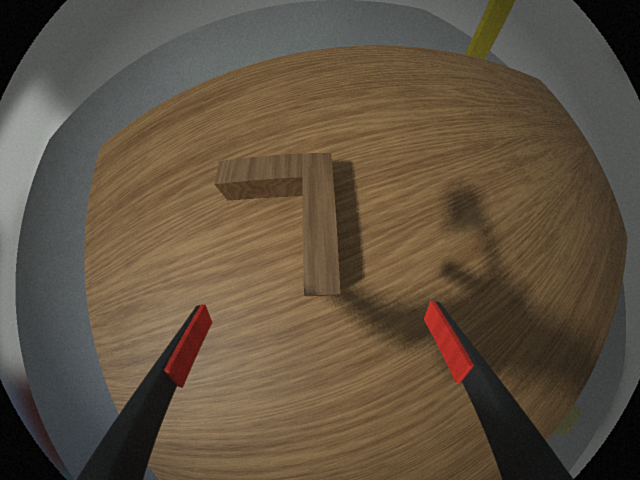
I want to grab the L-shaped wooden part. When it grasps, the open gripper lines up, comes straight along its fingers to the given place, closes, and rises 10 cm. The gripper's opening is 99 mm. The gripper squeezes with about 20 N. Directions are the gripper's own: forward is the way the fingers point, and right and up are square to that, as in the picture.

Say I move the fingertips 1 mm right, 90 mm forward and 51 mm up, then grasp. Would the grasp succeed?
No.
